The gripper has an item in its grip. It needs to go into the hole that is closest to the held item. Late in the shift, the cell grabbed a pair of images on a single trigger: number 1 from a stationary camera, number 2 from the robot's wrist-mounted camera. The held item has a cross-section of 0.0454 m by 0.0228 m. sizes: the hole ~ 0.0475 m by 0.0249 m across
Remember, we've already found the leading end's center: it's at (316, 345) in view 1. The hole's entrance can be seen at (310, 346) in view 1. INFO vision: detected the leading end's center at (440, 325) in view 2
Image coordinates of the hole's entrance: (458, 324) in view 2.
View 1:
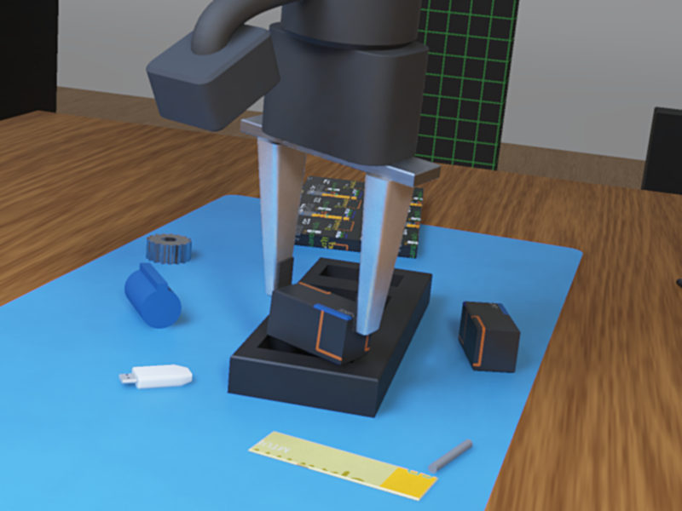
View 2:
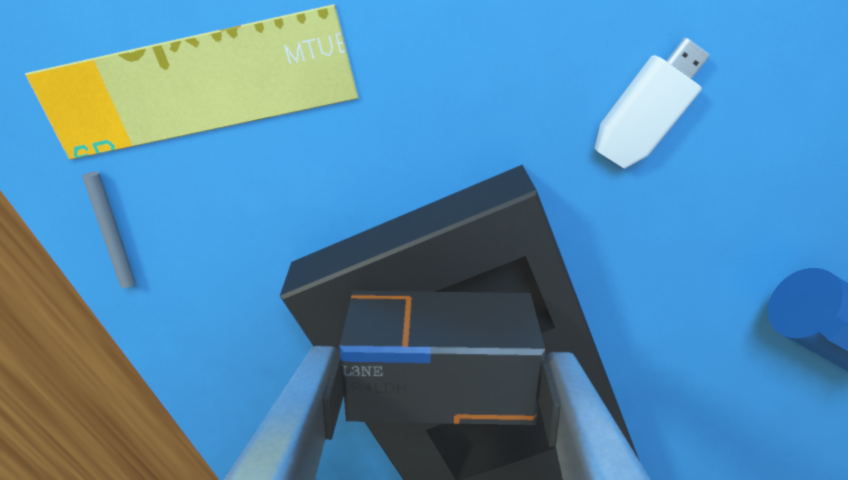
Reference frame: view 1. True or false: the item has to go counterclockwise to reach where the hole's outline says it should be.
True.
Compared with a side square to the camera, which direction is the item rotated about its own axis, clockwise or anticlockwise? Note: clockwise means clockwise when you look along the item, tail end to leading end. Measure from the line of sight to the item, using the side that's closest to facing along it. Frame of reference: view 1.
clockwise
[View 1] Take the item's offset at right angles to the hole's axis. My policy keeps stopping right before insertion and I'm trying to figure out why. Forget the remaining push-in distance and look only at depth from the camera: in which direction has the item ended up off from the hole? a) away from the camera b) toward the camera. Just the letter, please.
b
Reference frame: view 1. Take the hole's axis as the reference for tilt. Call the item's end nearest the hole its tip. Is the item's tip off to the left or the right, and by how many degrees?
The left, 3°
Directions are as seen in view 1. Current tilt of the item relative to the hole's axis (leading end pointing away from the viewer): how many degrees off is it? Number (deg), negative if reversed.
1
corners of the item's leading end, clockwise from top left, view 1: (269, 335), (295, 327), (365, 355), (339, 365)
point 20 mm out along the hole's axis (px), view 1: (313, 308)
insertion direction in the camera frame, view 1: [-0.09, 0.96, 0.28]
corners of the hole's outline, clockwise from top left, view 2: (359, 321), (525, 255), (555, 327), (398, 386)
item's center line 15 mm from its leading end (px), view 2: (440, 362)
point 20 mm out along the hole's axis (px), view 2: (465, 373)
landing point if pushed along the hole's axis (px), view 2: (440, 320)
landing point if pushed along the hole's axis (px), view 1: (316, 350)
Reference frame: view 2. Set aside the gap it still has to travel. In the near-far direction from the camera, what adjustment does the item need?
Move it farther from the camera.
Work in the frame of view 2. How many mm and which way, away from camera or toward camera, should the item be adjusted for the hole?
2.2 mm away from the camera.
